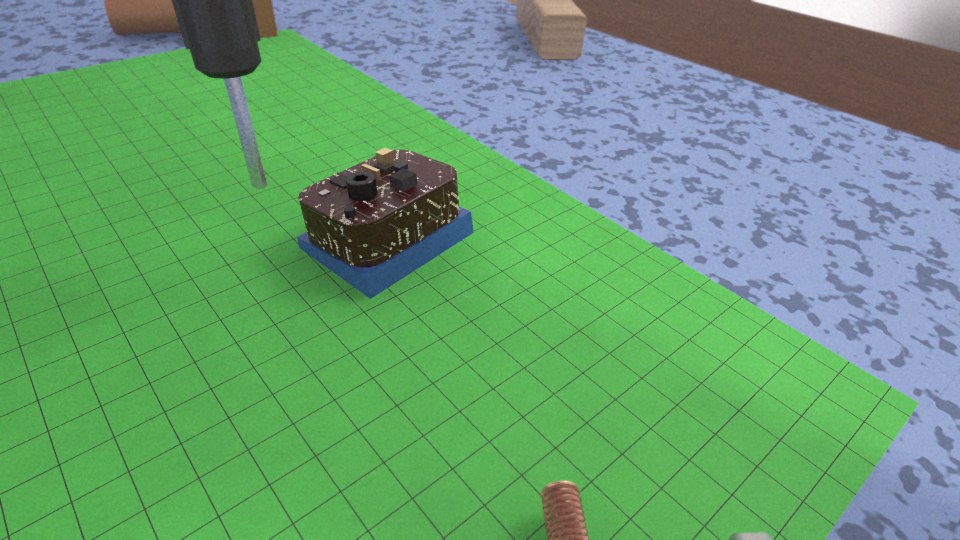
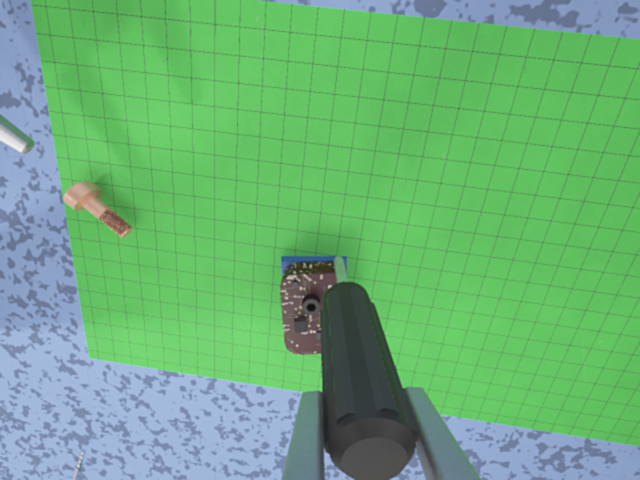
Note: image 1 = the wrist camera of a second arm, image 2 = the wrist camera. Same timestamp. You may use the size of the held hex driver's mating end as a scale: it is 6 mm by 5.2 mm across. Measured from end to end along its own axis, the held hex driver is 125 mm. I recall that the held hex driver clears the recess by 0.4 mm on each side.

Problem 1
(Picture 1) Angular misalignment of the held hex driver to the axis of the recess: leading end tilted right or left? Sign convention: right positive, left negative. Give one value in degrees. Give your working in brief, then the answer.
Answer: Leading end at (260, 186)
50 mm back along its center line: (228, 63)
If it were straight, that would be at (224, 64)
The difference has a component of 4.5 px right
At about 2.92 px/mm, that's 4.5 / 2.92 = 1.5 mm
Its tail end leans asin(1.5 / 50) = 2° that way, so its leading end points left
Final answer: -2
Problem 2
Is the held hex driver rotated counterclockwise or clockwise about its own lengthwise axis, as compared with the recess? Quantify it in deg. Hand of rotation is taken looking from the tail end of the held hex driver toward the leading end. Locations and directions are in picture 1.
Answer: Hard to tell from this view: somewhere between 9° clockwise and 19° counterclockwise. I'd look again from closer, or from another side.
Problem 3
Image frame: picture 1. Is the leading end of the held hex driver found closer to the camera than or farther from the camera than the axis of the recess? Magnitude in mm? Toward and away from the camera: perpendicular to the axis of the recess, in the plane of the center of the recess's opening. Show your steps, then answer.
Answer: Picture 1: leading end at (260, 186), recess at (360, 177)
Picture 2: leading end at (338, 259), recess at (311, 307)
Let g be the gap along the axis, d the offset away from picture 1's camera, and s the offset to the right in picture 1
s ≈ -41.2 mm
In picture 1 it looks 2.2 mm out along the axis: 0.9 g + 0.44 d + 0.04 s = 2.2
In picture 2 it looks 16.5 mm across the axis (right is positive): 0.9 d - 0.44 s = 16.5
Solving: g = 5.2 mm, d = -1.8 mm
Final answer: Closer, 1.8 mm
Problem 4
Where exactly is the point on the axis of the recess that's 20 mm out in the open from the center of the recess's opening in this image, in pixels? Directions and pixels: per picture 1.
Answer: (352, 135)
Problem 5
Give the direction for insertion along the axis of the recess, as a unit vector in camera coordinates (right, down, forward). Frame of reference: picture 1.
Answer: [0.03, 0.81, 0.58]
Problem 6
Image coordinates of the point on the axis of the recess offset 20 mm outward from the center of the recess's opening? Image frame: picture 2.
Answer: (310, 324)
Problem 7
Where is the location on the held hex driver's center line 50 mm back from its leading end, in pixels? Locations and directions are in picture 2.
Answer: (346, 302)
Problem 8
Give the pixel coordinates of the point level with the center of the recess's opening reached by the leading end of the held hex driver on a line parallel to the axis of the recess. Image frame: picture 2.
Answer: (337, 256)
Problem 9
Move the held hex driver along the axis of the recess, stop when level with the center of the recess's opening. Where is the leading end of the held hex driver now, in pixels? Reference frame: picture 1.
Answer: (263, 197)
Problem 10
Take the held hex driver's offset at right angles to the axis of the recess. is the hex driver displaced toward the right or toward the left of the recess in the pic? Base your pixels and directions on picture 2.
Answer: toward the right
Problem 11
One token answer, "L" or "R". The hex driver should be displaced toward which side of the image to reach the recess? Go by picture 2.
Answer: L
